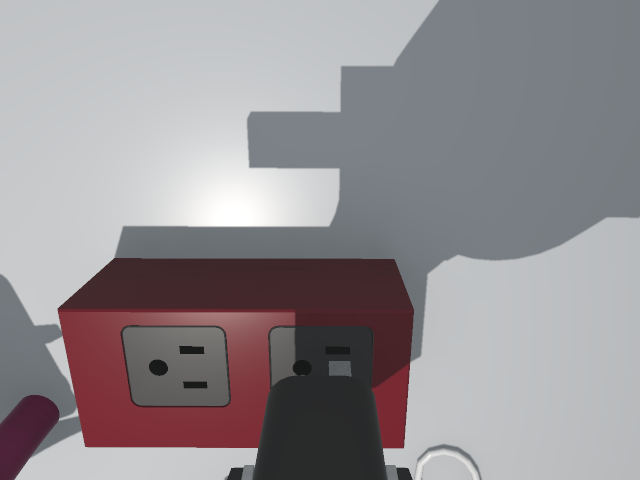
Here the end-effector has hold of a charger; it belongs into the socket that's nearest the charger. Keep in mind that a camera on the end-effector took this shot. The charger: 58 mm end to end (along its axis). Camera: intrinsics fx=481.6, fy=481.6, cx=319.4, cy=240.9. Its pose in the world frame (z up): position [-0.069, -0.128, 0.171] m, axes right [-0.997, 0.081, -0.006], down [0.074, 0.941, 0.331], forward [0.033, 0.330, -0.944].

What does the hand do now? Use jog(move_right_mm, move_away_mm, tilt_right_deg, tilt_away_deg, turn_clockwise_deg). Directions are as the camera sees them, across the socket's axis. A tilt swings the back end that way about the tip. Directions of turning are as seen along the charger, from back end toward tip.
jog(-0.3, -0.1, 0, 0, 0)
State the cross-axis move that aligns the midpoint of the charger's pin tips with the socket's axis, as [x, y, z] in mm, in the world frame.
[0.3, -0.1, 0.0]
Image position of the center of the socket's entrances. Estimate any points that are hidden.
(321, 368)
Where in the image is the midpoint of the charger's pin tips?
(322, 380)
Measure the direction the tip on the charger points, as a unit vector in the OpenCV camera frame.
[0.01, -0.33, 0.94]
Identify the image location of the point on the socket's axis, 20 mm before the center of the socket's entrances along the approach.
(320, 410)
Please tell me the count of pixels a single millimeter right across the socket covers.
3.2
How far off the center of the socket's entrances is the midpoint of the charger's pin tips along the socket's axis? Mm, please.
6.3 mm
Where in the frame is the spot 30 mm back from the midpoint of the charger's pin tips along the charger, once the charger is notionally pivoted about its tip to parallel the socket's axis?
(321, 456)
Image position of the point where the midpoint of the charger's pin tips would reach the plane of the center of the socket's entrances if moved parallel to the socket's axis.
(322, 368)
